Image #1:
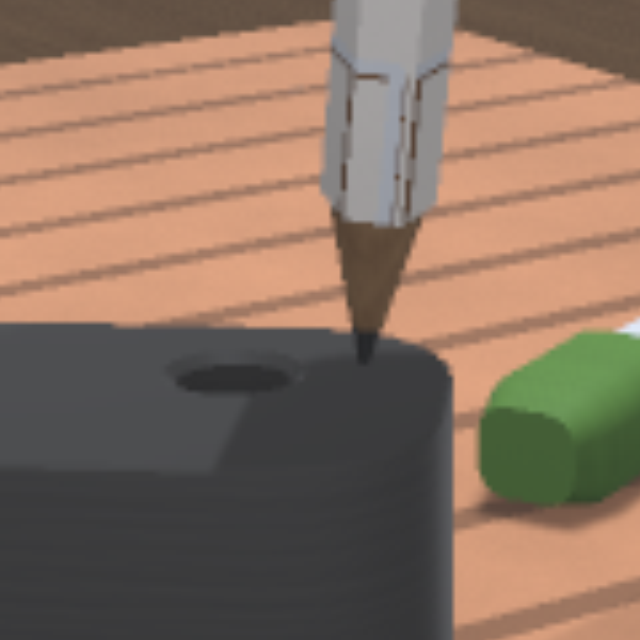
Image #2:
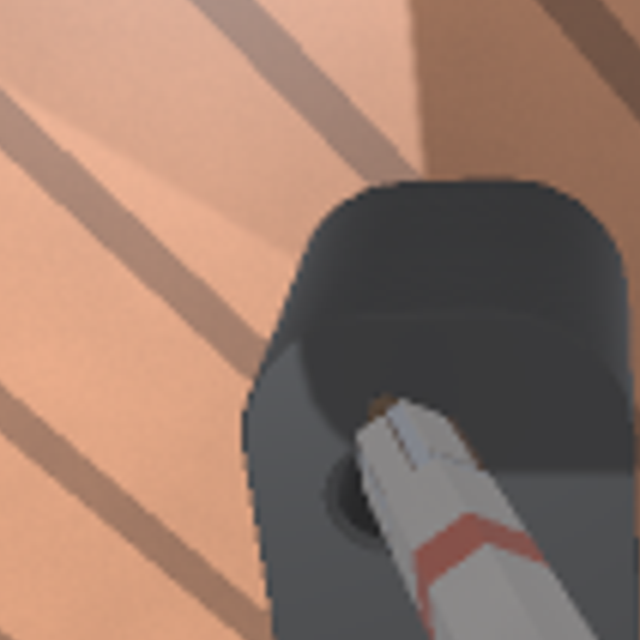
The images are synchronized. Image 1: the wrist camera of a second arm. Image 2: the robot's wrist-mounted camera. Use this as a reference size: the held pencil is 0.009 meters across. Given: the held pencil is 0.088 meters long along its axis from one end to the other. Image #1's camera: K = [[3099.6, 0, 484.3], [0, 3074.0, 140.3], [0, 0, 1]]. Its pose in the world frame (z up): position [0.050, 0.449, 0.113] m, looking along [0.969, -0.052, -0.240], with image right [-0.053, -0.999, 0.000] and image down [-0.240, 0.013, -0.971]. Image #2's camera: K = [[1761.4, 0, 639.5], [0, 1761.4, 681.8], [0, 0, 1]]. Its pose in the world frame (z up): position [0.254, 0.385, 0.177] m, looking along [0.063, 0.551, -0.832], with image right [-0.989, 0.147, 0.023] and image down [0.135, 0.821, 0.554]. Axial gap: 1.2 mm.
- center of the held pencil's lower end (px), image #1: [363, 361]
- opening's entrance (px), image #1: [233, 371]
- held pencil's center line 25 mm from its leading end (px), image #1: [388, 86]
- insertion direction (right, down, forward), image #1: [0.00, 0.97, 0.24]
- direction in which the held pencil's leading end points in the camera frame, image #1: [-0.09, 0.86, 0.49]
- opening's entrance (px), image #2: [387, 498]
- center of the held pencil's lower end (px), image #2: [378, 397]
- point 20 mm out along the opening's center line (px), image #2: [364, 615]
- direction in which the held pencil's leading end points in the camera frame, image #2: [-0.28, -0.43, 0.86]
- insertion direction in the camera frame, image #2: [-0.02, -0.55, 0.83]
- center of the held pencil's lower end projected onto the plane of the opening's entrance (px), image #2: [379, 392]
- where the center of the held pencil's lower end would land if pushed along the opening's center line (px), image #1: [363, 375]
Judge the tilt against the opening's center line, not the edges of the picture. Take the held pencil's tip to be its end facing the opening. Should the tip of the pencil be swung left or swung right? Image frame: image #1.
It should be swung right.
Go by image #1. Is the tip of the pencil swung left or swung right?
It's swung left.
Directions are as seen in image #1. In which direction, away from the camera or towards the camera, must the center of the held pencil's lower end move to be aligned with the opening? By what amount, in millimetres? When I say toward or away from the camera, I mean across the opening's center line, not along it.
away, 1.7 mm
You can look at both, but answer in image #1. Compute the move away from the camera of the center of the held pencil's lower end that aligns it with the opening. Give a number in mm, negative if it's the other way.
1.7
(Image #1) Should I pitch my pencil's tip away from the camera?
No.
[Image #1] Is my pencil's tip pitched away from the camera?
Yes.
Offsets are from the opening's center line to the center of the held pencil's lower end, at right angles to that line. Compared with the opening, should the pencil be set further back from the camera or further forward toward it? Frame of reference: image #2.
Further back
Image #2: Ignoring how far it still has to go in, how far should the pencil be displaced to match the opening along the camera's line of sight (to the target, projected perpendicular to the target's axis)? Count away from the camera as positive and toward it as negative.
+10.0 mm
